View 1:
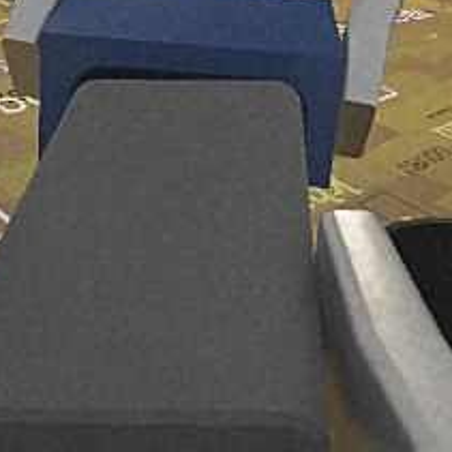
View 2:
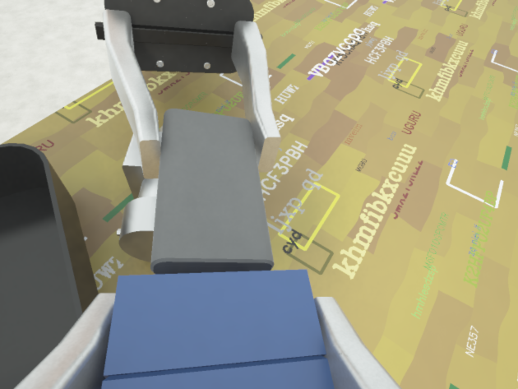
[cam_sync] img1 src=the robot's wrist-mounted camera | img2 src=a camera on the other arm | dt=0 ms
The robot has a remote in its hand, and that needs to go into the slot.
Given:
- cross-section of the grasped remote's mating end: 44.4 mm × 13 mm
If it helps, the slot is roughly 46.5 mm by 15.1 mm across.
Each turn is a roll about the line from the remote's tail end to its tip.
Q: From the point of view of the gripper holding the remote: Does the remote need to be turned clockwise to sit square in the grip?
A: yes
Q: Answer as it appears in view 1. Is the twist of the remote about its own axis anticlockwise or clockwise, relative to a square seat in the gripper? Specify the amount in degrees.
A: 5° anticlockwise
